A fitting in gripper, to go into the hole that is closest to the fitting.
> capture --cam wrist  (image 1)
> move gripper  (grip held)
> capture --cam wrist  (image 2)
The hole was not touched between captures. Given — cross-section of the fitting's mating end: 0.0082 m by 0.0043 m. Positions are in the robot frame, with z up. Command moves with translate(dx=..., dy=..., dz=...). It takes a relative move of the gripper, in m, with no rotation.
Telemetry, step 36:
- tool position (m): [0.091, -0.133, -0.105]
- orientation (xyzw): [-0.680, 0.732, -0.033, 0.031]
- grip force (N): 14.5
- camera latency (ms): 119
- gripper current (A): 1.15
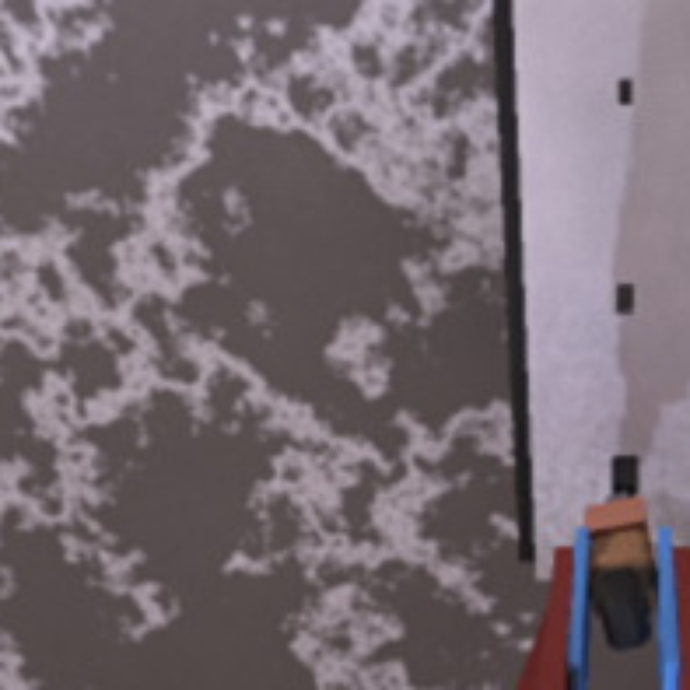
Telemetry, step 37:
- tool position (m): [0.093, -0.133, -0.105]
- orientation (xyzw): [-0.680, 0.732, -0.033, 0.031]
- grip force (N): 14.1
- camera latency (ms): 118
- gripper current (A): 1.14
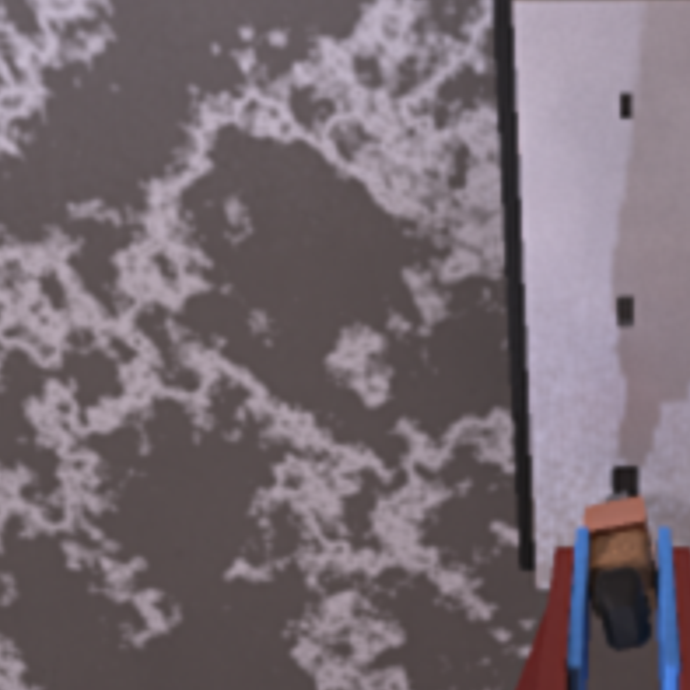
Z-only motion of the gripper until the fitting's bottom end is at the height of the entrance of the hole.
translate(dx=0.000, dy=0.000, dz=-0.007)
